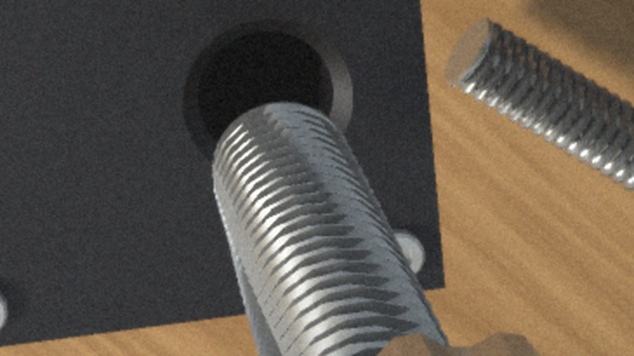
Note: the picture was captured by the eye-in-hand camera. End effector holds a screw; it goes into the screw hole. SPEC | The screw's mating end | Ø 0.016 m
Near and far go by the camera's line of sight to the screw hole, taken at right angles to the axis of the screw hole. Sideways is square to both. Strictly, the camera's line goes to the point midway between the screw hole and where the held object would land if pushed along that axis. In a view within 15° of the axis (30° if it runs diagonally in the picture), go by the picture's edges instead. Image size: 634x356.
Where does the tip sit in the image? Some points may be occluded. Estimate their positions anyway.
(279, 165)
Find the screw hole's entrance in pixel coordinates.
(267, 101)
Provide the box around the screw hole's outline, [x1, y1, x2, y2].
[199, 35, 336, 165]
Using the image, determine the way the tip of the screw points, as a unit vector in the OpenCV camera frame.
[0.00, -0.28, 0.96]
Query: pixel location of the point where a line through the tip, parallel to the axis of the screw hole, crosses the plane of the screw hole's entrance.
(267, 132)
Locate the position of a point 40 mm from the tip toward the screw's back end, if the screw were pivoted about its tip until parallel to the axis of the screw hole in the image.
(335, 310)
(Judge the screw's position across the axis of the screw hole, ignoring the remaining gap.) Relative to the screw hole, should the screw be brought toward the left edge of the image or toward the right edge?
It should be brought toward the right edge.
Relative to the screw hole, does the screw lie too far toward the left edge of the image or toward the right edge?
It lies too far toward the left edge.
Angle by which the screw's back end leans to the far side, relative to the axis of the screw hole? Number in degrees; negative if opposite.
0
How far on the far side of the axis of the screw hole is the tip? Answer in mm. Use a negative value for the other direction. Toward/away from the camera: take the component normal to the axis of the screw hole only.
3.6
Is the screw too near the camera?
No
